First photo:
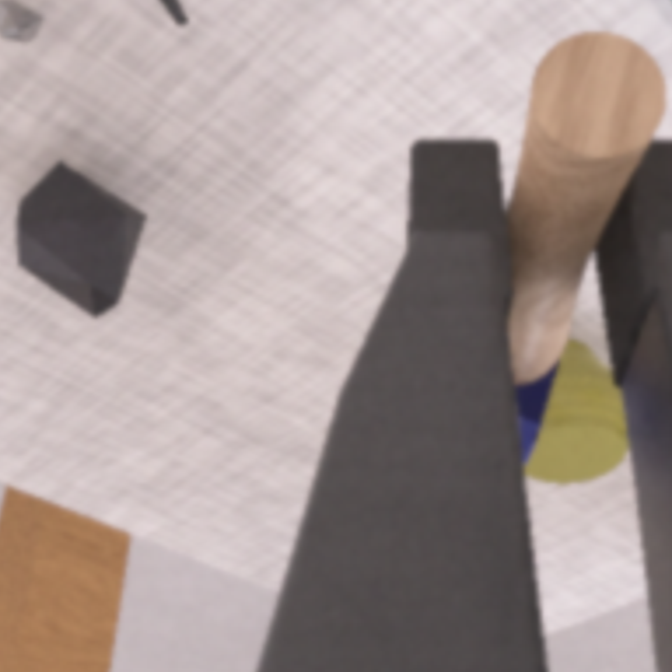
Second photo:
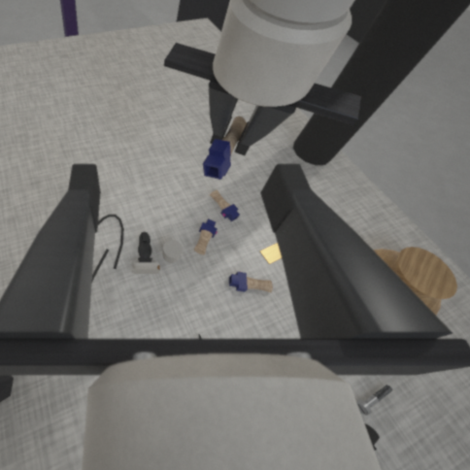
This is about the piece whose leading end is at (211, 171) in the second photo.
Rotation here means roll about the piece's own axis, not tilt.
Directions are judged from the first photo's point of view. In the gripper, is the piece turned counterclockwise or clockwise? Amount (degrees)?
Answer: Clockwise, 19 deg

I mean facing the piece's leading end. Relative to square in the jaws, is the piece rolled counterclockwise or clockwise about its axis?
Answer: Counterclockwise
